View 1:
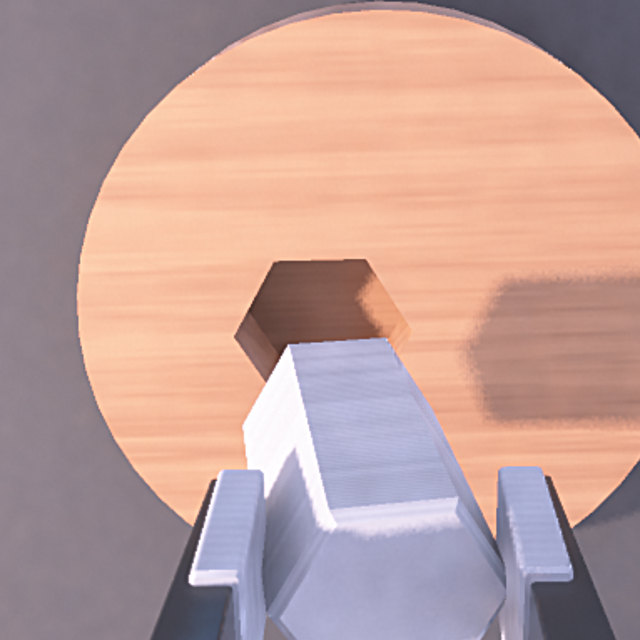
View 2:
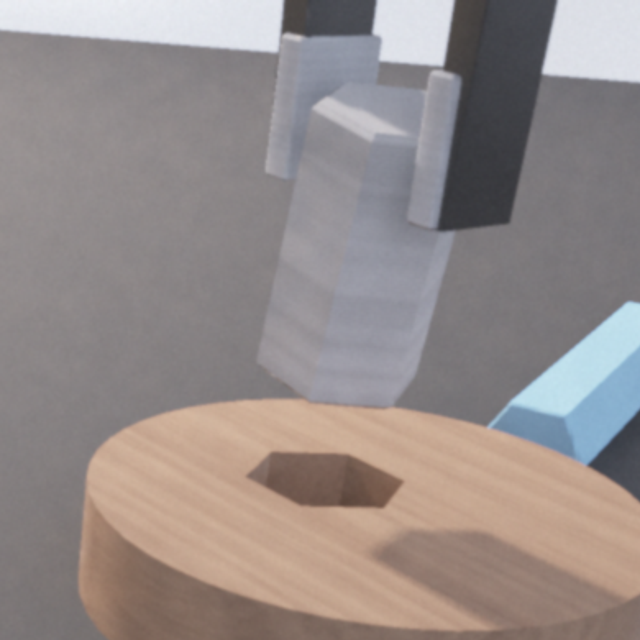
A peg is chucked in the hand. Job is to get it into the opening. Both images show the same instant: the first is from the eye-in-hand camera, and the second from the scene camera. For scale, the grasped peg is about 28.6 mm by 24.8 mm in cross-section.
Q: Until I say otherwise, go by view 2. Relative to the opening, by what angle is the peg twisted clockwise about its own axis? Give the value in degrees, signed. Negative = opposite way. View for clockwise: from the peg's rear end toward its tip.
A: 1

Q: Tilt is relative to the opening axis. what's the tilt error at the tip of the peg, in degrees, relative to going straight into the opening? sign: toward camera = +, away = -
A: -8°

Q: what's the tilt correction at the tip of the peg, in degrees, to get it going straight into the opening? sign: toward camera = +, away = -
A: +8°

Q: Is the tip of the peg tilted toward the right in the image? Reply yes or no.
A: no

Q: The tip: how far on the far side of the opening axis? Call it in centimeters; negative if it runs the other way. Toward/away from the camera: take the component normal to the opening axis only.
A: -0.5

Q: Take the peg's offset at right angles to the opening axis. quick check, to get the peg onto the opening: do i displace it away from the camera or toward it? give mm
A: away from the camera, 5 mm

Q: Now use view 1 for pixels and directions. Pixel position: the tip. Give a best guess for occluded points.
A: [338, 413]

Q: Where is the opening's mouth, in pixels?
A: [323, 334]

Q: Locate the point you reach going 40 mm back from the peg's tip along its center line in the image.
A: [383, 565]

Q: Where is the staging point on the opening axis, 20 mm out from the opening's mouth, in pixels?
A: [317, 380]

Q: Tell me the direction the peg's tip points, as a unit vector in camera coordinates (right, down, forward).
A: [-0.19, -0.36, 0.91]

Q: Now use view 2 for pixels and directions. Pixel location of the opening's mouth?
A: [325, 478]

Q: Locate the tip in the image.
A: [334, 374]

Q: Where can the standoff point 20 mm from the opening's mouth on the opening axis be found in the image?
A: [340, 375]

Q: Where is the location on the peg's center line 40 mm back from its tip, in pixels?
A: [388, 157]

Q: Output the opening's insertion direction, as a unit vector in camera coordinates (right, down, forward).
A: [-0.07, 0.90, 0.44]

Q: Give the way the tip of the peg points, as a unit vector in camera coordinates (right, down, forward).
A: [-0.13, 0.81, 0.58]

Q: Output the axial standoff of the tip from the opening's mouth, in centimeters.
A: 2.2 cm

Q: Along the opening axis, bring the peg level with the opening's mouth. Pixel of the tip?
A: [318, 489]

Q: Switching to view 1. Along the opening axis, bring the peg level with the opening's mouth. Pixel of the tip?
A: [342, 360]

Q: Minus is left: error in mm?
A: 4 mm

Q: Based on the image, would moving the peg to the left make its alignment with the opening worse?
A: No
